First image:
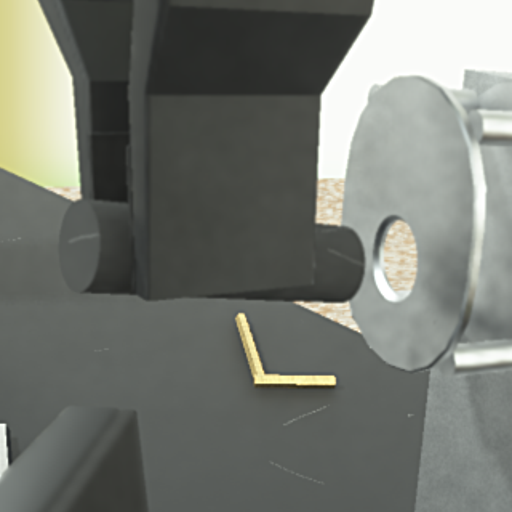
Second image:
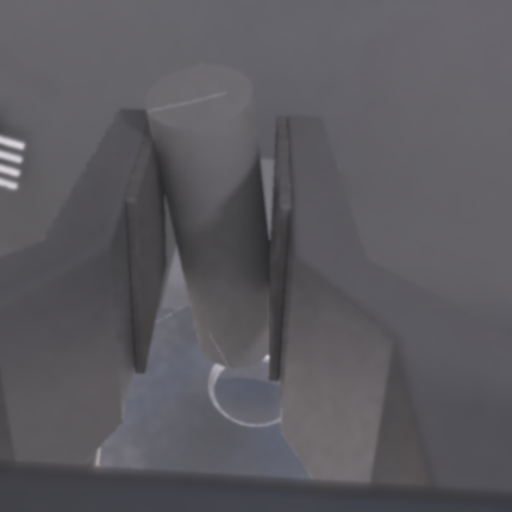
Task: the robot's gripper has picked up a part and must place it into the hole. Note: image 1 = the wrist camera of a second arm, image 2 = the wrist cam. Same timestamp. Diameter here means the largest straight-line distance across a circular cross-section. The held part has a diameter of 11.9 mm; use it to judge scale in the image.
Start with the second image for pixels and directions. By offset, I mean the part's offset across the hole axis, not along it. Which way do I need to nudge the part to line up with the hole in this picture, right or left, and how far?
Right, 2.9 mm
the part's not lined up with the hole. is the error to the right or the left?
to the left
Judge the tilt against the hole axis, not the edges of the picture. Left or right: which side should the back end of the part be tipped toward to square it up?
Right
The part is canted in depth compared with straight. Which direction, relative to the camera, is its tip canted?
Away from the camera
